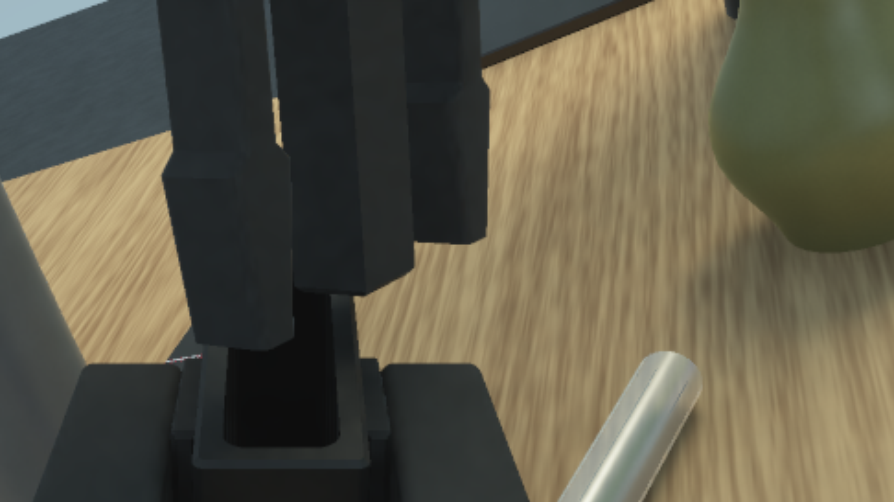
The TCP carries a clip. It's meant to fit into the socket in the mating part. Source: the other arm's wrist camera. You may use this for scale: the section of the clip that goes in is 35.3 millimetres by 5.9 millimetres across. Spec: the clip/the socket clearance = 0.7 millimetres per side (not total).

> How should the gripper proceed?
Tilt the clip's back end 5° right and 11° closer to the camera, pivoting on its leading end. Turn it 33° counterclockwise, as seen from its back end. Move the clip 5 mm left. Then slide it straight in.
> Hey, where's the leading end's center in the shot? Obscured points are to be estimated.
[355, 283]
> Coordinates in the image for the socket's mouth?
[281, 314]
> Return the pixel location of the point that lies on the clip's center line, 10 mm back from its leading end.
[346, 142]
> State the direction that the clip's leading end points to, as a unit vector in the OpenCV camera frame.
[0.09, 0.92, 0.38]
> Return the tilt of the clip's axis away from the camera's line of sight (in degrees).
76
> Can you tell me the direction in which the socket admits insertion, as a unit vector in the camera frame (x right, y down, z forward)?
[0.00, 0.84, 0.55]
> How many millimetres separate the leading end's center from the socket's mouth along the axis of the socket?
2 mm
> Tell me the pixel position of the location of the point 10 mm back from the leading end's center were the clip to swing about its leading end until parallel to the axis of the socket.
[360, 148]
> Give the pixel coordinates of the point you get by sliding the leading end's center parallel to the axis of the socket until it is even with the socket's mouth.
[354, 312]
